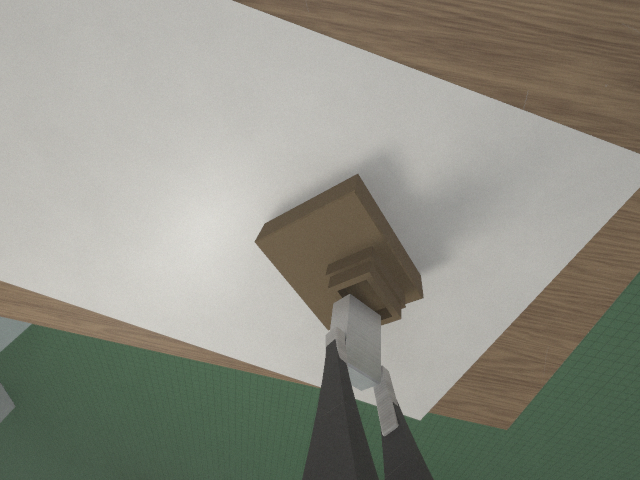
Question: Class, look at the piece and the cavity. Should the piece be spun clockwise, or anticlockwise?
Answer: clockwise
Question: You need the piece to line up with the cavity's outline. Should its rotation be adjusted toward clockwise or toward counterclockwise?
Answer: It should be adjusted toward clockwise.
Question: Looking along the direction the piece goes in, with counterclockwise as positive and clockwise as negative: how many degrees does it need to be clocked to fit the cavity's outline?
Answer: -13.5°
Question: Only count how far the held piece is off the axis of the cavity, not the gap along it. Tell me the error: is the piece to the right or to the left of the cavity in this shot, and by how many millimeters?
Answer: To the left, 4.0 millimeters
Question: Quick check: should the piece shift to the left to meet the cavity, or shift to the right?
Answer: It should shift to the right.
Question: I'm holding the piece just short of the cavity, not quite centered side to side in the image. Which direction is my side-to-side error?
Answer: Leftward.
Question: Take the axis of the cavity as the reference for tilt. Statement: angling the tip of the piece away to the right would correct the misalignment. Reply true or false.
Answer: true
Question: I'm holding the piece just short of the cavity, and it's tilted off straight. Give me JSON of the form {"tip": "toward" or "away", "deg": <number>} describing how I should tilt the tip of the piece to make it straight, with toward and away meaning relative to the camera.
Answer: {"tip": "away", "deg": 7.6}
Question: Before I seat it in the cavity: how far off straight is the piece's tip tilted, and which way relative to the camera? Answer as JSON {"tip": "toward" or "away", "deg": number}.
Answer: {"tip": "toward", "deg": 7.6}
